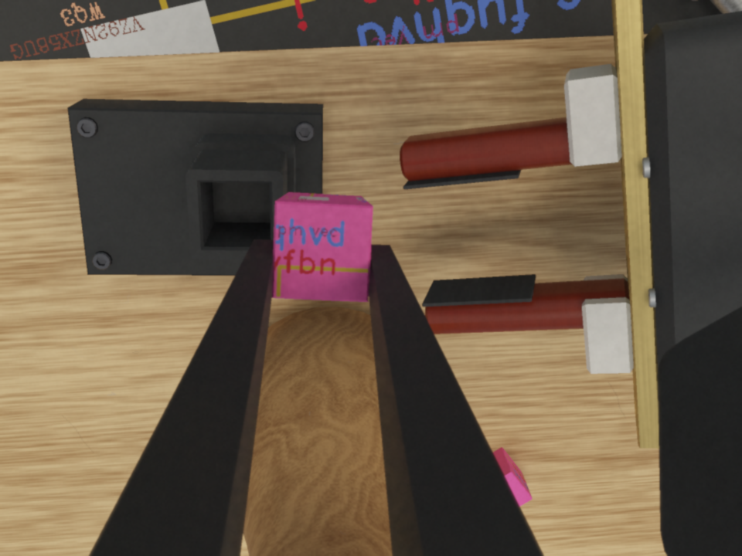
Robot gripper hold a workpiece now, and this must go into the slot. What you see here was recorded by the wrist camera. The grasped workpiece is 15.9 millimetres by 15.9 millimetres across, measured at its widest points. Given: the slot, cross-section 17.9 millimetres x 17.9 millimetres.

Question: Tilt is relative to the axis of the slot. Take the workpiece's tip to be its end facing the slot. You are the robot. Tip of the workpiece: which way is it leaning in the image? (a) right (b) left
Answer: a

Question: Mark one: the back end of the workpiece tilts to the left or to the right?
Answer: left

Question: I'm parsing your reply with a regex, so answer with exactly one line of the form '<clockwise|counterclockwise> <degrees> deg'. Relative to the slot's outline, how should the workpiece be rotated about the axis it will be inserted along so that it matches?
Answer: counterclockwise 2 deg

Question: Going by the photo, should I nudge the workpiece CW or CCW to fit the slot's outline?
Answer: Nudge it 2° CCW.

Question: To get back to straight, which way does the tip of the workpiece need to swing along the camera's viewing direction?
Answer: Toward the camera

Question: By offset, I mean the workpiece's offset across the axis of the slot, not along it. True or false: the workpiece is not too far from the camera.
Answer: True

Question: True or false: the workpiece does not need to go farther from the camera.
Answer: False

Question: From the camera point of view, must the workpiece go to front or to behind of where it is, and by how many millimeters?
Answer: To behind, 12.3 mm

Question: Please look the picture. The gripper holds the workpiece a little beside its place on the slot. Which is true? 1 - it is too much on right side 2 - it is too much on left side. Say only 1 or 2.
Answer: 1
